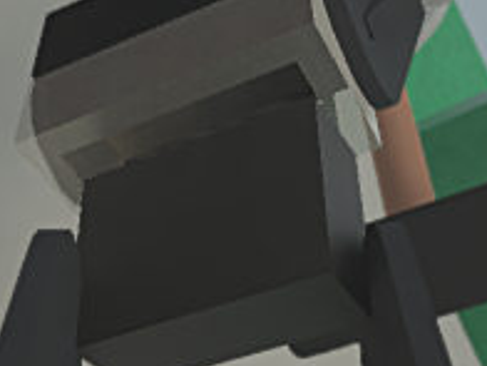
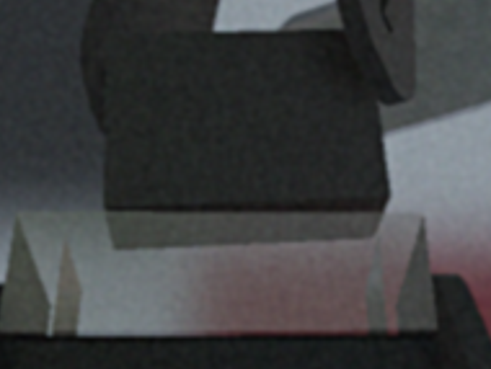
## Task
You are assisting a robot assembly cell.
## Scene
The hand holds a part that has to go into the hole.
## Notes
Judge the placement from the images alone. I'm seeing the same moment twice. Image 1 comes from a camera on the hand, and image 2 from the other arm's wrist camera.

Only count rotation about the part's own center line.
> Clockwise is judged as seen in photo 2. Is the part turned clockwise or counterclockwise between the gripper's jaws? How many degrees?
29 degrees clockwise
